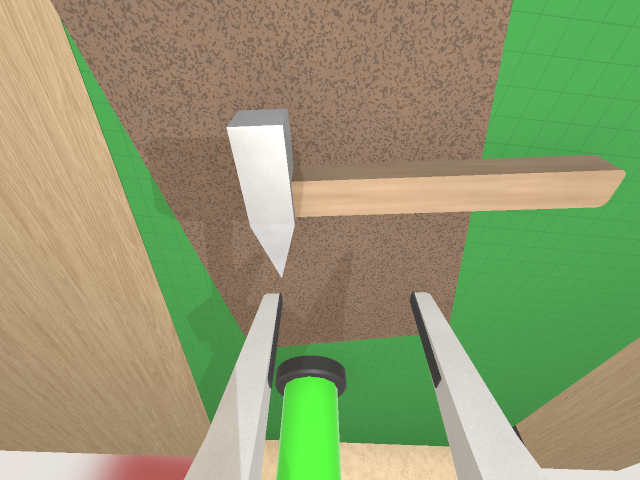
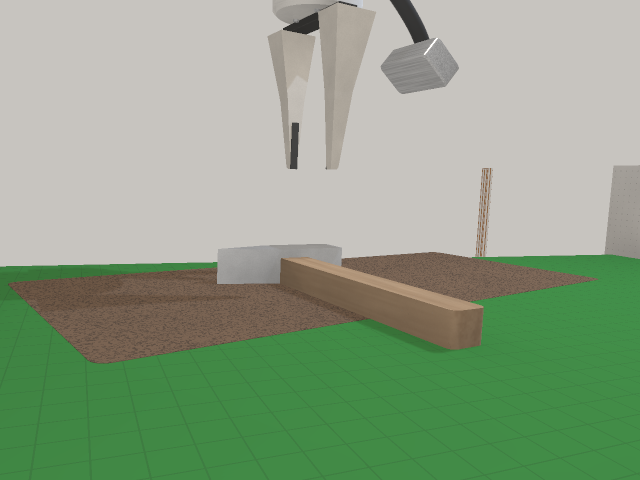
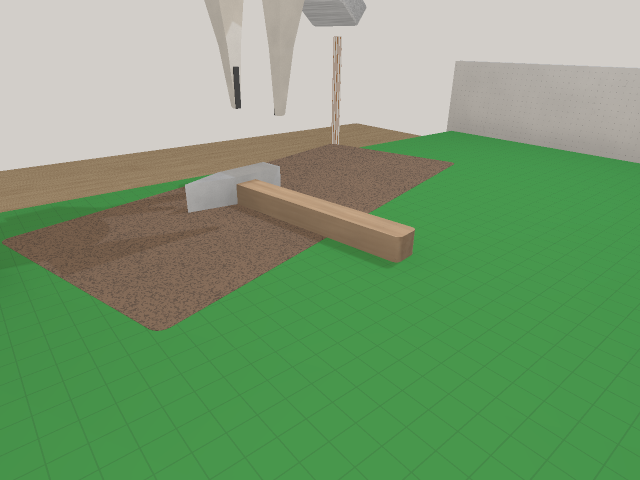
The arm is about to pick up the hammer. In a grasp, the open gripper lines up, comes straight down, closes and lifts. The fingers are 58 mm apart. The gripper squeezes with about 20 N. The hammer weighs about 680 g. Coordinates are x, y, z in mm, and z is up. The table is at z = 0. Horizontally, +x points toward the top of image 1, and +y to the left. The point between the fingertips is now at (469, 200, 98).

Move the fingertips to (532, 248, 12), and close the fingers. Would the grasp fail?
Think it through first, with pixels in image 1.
Open fingertips: (200, 96) and (307, 95)
Their height above the table: 12 mm
Way in: clear.
Between the pads: nothing. They close 7 mm to the side of it.
Answer: Yes
